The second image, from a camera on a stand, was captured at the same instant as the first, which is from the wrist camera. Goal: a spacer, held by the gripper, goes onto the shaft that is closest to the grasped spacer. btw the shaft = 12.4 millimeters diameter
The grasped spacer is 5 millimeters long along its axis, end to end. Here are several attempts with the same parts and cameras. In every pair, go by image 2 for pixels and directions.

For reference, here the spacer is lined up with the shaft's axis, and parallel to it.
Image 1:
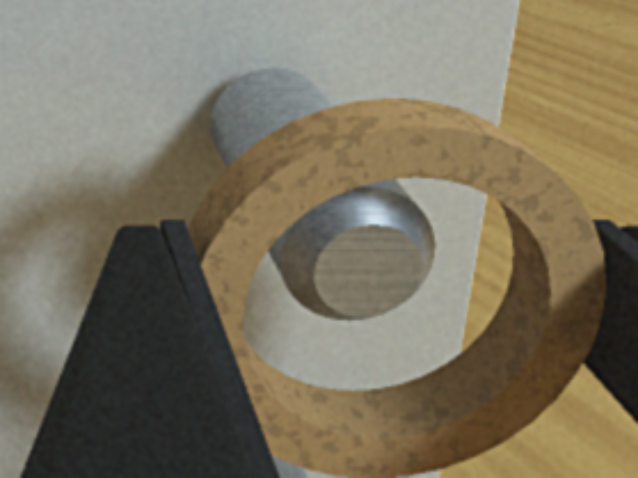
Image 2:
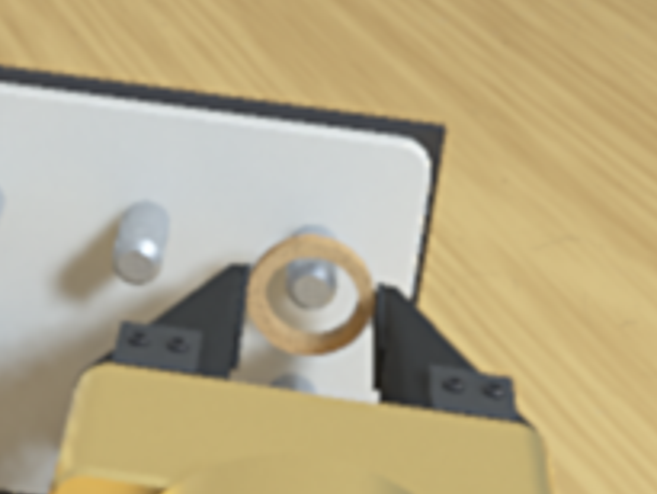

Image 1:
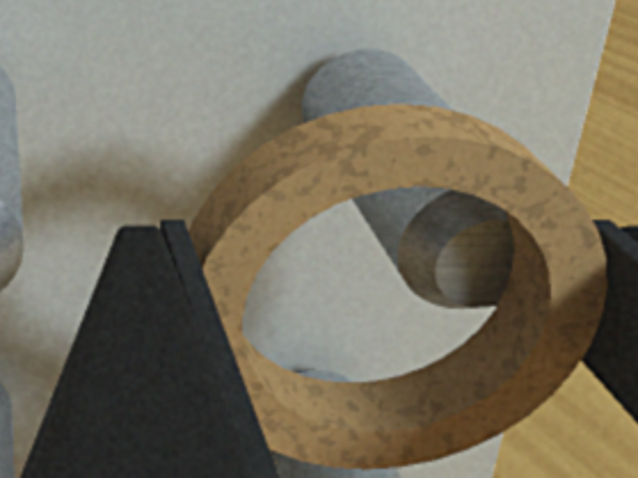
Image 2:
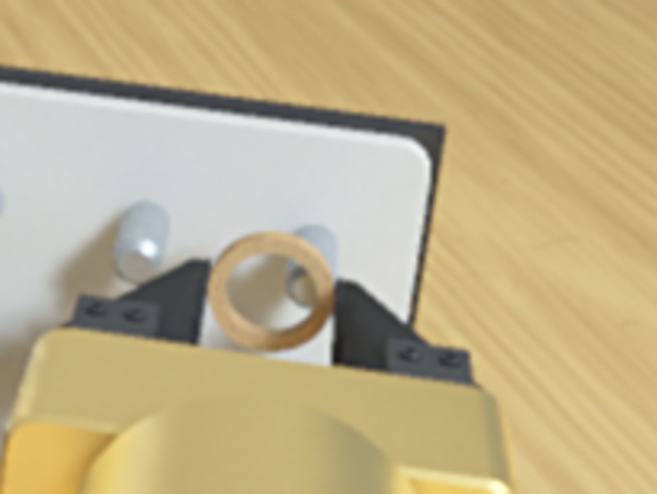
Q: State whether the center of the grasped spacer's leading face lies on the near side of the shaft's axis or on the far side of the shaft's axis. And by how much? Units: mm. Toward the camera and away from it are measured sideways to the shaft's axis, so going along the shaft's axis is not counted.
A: near side, 0.1 mm
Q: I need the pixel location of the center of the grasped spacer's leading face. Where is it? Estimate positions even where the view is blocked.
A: (271, 287)
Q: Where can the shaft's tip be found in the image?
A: (311, 290)
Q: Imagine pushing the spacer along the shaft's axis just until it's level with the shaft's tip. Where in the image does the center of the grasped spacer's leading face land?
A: (271, 286)
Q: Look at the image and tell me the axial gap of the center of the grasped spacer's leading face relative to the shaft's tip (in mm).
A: 0.2 mm
